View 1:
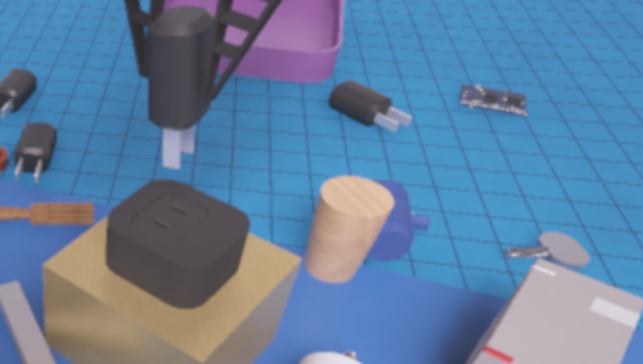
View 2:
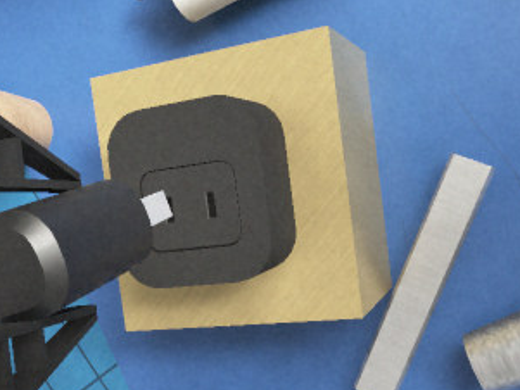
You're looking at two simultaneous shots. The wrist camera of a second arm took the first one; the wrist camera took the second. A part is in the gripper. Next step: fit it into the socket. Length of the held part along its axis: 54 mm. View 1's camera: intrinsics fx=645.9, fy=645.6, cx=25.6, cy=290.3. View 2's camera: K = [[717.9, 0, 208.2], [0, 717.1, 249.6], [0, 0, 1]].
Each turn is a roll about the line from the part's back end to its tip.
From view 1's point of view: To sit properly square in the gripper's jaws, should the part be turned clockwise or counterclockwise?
Clockwise

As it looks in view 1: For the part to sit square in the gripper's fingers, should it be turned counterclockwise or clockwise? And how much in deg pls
Clockwise, 11.0 degrees
